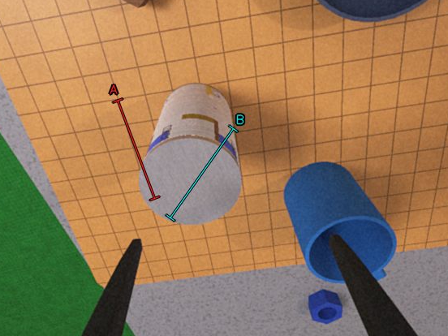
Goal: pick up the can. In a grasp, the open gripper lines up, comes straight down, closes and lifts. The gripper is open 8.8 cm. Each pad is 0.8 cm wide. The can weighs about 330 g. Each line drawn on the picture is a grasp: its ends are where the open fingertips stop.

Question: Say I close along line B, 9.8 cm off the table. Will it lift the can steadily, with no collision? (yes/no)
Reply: yes
